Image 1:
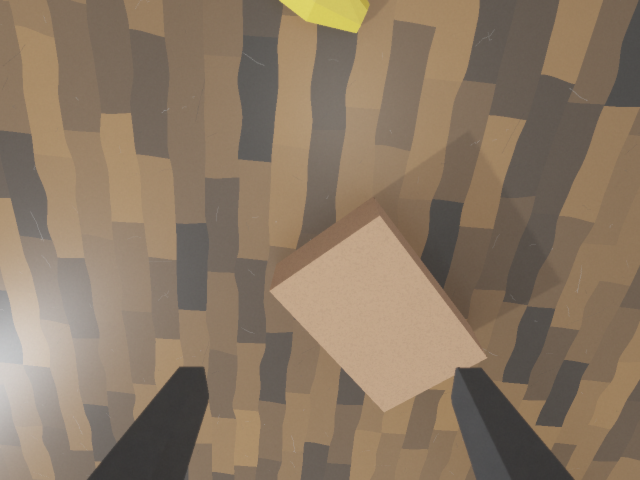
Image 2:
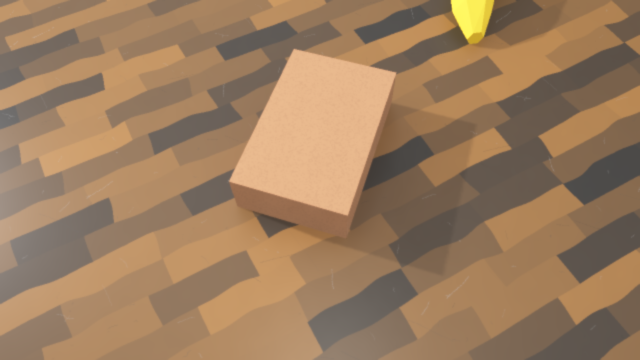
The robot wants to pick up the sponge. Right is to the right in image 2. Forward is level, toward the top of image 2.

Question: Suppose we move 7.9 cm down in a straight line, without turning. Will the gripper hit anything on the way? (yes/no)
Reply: no
